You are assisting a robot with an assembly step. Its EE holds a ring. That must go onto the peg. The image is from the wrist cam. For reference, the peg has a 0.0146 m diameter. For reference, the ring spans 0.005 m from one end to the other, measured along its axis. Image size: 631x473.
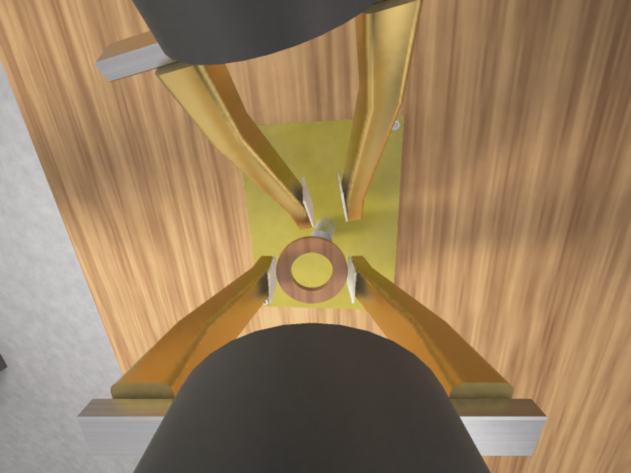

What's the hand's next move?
Swing the ring's back end 7 degrees left and 2 degrees away from the camera, pivoting on its leading end. Shift the ring 15 mm toward the camera. Then guide it straight on.
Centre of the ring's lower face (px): (311, 269)
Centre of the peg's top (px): (320, 241)
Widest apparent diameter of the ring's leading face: 70 px
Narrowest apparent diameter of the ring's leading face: 63 px
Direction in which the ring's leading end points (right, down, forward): [0.00, -0.33, 0.94]
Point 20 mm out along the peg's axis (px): (316, 252)
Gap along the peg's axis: 11 mm
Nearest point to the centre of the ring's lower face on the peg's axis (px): (318, 247)
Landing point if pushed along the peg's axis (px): (314, 262)
